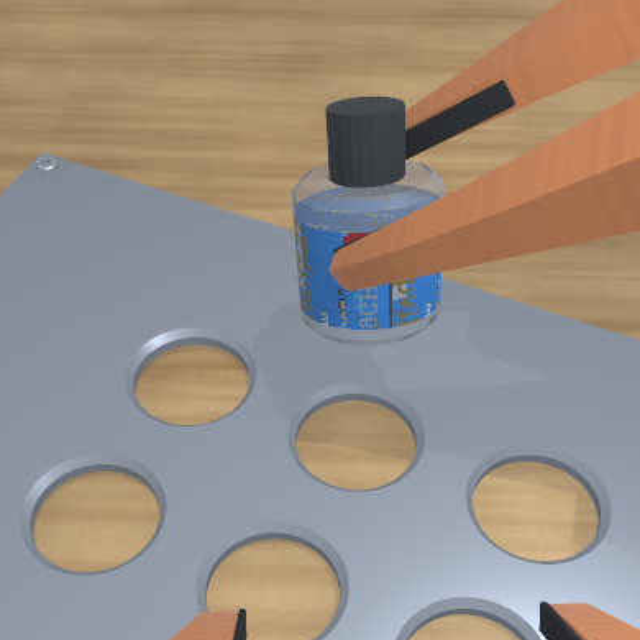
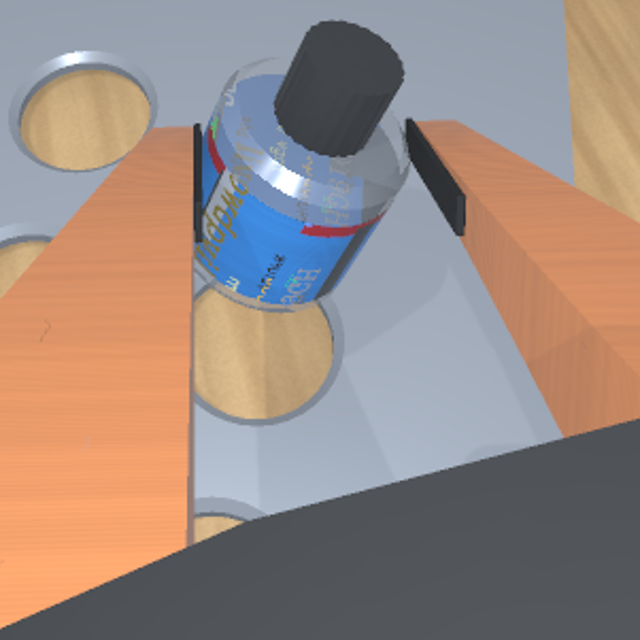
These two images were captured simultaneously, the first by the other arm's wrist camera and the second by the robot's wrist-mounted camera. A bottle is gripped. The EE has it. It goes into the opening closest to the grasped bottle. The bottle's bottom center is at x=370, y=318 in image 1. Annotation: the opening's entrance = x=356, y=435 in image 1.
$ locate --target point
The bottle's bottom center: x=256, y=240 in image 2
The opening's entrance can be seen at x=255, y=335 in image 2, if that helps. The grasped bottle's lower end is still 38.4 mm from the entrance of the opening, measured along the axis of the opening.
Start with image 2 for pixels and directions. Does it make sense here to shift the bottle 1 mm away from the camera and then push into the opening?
Not yet. Swing the bottle's top 18.3° left and 9.7° towards the camera, pivoting on its bottom. Then make that move, and guide it straight in.
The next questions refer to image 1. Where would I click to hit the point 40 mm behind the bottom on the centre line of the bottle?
x=365, y=106
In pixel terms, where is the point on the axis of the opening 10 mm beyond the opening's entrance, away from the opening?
x=358, y=408
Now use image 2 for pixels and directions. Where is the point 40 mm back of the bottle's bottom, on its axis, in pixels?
x=354, y=57
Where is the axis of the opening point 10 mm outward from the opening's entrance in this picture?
x=255, y=312
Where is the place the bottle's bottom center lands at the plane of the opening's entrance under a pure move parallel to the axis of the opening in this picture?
x=255, y=342
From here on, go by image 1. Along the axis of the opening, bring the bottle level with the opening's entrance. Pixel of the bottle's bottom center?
x=361, y=436
